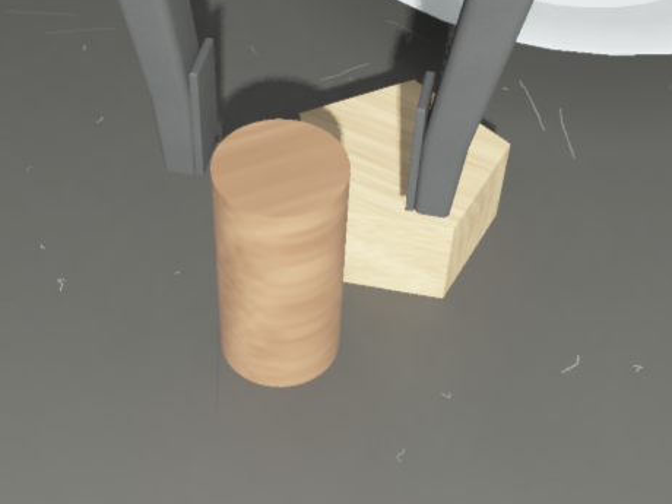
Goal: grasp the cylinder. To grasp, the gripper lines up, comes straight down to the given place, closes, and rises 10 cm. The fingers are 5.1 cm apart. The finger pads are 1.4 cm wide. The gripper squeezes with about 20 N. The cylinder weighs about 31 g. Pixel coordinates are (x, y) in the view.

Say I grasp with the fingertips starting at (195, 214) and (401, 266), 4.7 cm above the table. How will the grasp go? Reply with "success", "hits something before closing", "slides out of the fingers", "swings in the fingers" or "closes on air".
success
